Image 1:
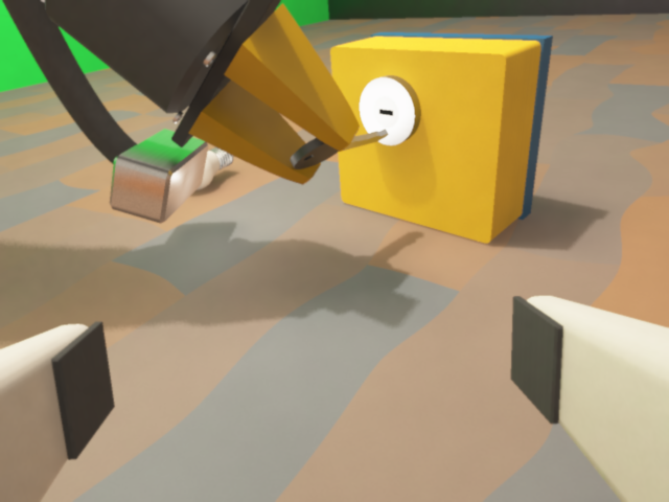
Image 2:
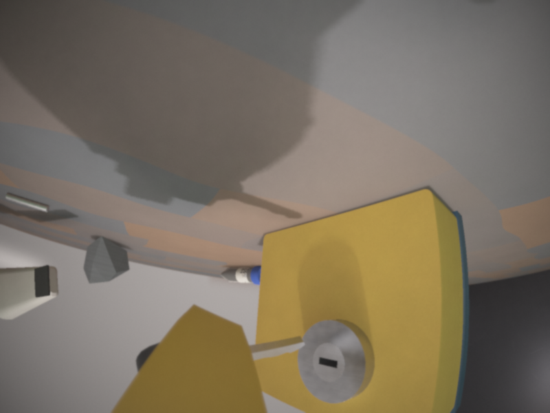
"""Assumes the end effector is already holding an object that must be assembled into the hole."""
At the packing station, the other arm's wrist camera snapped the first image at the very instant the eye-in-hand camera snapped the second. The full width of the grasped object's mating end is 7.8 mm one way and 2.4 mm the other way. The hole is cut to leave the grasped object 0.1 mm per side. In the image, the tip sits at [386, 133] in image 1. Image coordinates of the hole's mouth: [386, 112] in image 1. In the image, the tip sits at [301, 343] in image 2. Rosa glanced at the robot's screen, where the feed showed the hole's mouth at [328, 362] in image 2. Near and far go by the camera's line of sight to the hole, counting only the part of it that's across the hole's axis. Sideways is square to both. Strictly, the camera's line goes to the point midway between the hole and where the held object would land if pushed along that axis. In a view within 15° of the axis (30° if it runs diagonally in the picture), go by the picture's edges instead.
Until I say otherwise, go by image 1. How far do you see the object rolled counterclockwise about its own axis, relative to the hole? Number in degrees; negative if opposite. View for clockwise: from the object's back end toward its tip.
39

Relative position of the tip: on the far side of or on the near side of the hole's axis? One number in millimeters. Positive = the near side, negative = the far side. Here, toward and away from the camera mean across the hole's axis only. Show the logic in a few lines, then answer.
Image 1: tip at [386, 133], hole at [386, 112]
Image 2: tip at [301, 343], hole at [328, 362]
Let g be the gap along the axis, d the offset away from image 1's camera, and s the offset downward in image 1
s ≈ 8.4 mm
In image 1 it looks 2.9 mm out along the axis: 0.63 g + 0.78 d - 0.02 s = 2.9
In image 2 it looks 7.1 mm out along the axis: 0.67 g - 0.74 d + 0.05 s = 7.1
Solving: g = 7.6 mm, d = -2.2 mm
Answer: 2.2

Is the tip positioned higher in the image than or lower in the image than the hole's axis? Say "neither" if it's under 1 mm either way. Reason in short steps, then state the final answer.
Tip at [386, 133], hole at [386, 112]
Gap along the axis ≈ 7.6 mm
Pushed straight in, it lands at [396, 129]
Its miss has a component of 19.4 px toward the bottom of the picture
Scale that way ≈ 2.31 px/mm
Offset = 19.4 / 2.31 = 8.4 mm
Answer: Lower

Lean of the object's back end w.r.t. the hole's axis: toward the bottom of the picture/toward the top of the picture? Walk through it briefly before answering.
Tip at [386, 133]
50 mm back along its center line: [299, 155]
If it were straight, that would be at [305, 169]
The difference has a component of 15.1 px toward the top of the picture
At about 2.74 px/mm, that's 15.1 / 2.74 = 5.5 mm
Its back end leans asin(5.5 / 50) = 6° that way, so its tip points toward the bottom of the picture
Answer: Up

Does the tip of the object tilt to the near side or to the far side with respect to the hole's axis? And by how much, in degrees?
1° to the near side

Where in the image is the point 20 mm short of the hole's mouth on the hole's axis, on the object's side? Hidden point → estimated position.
[357, 123]

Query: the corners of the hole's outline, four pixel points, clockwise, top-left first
[378, 108], [393, 110], [393, 116], [378, 114]

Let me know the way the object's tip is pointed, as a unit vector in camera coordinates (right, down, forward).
[0.71, -0.31, 0.63]

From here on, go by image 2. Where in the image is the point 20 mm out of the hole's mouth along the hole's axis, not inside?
[280, 371]

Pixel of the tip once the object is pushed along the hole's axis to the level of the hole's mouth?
[317, 341]
